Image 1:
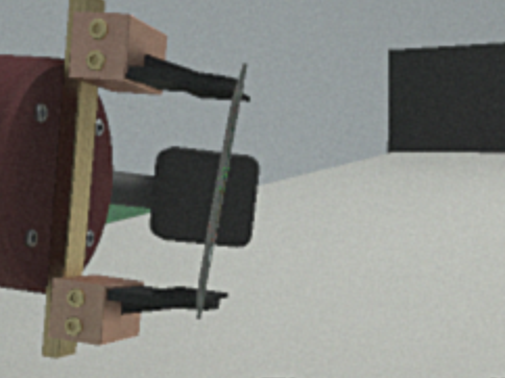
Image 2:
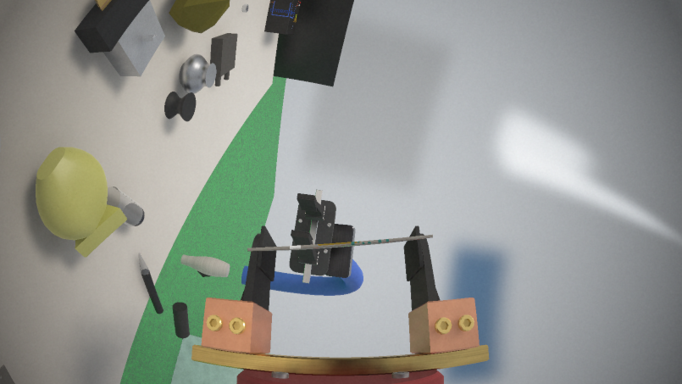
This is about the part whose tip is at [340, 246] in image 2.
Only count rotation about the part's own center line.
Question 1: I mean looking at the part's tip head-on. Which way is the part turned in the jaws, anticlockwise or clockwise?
Clockwise

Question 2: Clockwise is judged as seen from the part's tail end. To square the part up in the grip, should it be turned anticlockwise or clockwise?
Clockwise

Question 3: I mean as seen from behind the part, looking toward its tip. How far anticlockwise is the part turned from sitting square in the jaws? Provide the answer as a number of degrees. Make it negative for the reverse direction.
4

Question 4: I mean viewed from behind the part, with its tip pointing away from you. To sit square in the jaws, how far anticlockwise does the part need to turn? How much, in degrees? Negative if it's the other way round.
-4
